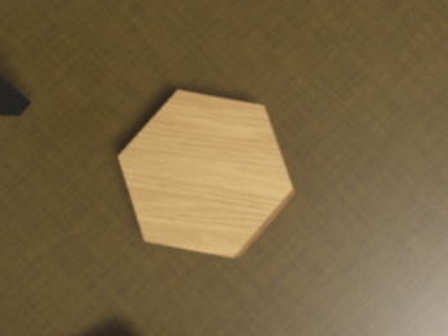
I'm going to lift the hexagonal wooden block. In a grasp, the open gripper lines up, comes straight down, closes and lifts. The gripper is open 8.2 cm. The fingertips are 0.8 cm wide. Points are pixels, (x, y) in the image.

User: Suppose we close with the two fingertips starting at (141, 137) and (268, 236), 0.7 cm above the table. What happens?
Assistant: It's held firmly, and lifts cleanly.
